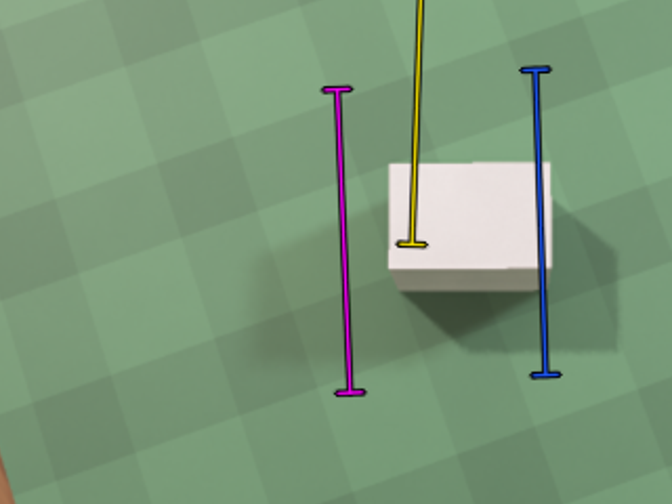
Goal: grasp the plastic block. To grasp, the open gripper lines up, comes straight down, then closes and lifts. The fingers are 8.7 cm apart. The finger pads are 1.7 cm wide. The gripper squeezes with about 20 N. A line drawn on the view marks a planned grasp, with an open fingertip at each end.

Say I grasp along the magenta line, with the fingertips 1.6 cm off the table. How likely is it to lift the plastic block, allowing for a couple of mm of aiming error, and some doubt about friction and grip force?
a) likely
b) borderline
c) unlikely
c
